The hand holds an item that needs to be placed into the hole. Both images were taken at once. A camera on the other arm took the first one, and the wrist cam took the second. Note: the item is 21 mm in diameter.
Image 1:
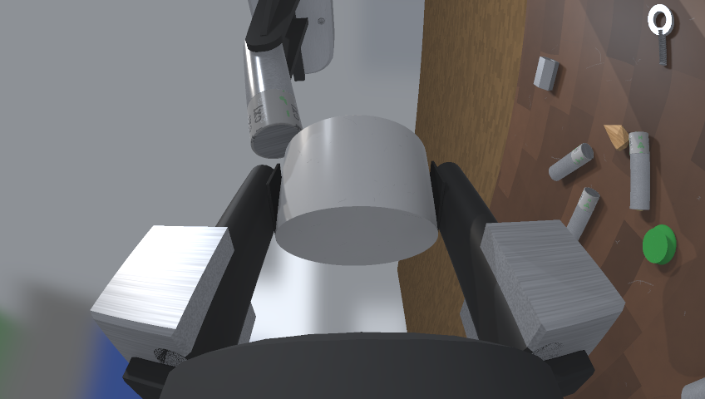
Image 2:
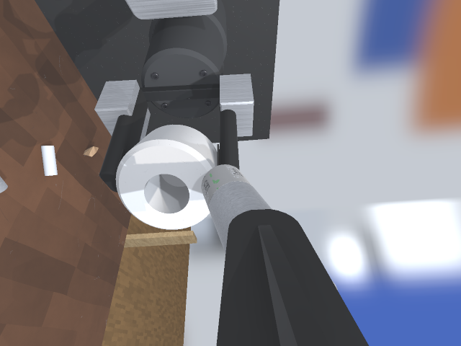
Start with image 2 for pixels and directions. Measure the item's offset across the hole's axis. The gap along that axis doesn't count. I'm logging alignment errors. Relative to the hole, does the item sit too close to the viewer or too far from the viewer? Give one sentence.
It sits too close to the viewer.
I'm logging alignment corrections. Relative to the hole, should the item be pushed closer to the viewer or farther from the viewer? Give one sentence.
It should be pushed farther from the viewer.
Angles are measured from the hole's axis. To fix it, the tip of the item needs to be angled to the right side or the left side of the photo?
It needs to be angled to the right side.
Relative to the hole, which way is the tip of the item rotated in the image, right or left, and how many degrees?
Left, 14.3 degrees
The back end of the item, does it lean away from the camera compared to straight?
No
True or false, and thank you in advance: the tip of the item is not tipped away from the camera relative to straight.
False
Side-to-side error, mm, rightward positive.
25.2 mm
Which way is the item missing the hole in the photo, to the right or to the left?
It's missing it to the right.
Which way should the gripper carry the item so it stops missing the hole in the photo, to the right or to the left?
It should carry it to the left.
